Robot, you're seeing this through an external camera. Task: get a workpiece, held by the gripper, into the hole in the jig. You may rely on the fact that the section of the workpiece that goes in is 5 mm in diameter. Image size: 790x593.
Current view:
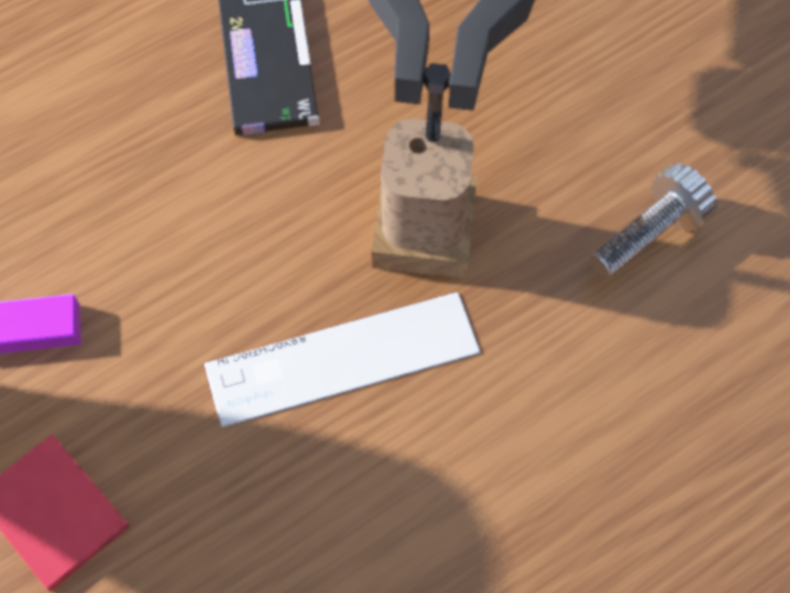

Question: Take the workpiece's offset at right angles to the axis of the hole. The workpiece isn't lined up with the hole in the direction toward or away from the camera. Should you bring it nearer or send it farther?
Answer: Nearer

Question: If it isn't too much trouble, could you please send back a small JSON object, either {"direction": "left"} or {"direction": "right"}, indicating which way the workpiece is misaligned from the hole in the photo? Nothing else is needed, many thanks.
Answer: {"direction": "right"}

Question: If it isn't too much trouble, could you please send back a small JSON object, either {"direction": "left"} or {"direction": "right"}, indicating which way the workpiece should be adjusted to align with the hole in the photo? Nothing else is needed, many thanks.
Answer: {"direction": "left"}
